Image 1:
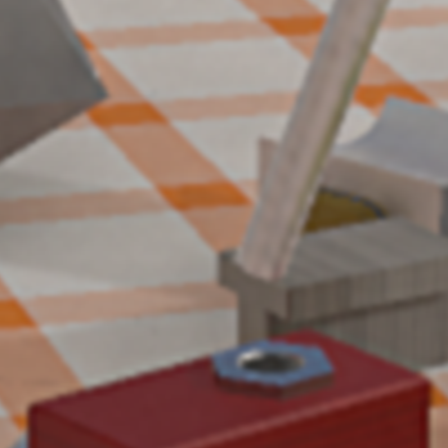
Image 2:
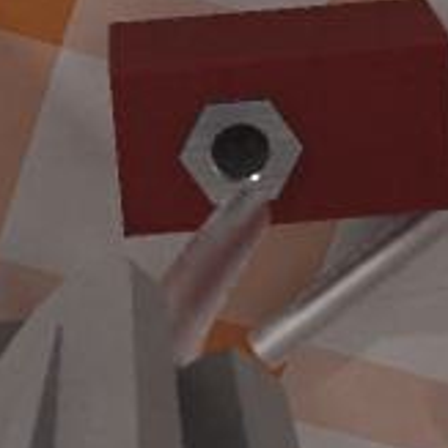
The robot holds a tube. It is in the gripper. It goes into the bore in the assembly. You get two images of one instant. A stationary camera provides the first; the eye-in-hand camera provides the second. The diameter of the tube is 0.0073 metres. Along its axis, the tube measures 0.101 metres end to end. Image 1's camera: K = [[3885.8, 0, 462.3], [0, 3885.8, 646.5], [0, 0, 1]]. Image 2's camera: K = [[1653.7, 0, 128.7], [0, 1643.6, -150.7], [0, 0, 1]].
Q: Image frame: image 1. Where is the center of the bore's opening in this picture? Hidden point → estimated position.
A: (271,362)
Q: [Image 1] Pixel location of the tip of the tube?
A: (259,266)
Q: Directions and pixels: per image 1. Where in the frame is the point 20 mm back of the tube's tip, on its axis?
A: (306,144)
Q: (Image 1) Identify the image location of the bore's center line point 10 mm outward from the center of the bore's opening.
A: (271,295)
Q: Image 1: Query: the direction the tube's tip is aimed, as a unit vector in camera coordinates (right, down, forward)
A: [-0.35, 0.80, 0.49]
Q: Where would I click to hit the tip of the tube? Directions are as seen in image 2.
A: (245,214)
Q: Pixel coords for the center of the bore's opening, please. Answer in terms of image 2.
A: (241,152)
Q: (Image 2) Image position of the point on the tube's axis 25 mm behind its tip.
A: (225,243)
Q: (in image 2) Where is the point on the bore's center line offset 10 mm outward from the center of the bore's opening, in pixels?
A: (247,180)
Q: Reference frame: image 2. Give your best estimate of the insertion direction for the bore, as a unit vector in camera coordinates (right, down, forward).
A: [-0.02, -0.23, 0.97]
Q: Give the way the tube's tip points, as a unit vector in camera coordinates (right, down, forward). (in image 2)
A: [0.17, 0.07, 0.98]
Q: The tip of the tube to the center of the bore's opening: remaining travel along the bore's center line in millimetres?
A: 13 mm
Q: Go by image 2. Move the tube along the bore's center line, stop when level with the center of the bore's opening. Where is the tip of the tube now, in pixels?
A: (237,175)
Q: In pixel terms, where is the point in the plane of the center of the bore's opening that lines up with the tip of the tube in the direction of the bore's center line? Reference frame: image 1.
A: (259,354)
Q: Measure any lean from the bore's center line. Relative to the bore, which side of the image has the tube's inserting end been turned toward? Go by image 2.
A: Right
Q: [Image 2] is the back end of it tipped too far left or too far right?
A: left
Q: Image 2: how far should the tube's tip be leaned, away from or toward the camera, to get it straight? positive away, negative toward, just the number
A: -19°
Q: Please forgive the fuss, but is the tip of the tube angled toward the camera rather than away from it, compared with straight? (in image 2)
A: No
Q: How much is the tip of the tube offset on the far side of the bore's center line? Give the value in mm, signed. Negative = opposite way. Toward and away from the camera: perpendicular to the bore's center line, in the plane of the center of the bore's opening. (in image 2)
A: 4
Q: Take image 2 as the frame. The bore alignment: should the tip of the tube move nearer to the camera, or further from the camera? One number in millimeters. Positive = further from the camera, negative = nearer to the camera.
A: -4
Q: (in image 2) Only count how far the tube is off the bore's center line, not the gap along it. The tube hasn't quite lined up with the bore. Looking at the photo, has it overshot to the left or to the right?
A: It has overshot to the left.
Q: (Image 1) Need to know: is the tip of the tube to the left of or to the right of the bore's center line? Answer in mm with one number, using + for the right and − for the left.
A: -2
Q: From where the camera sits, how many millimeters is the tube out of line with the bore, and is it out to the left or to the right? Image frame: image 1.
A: 2 mm, to the left
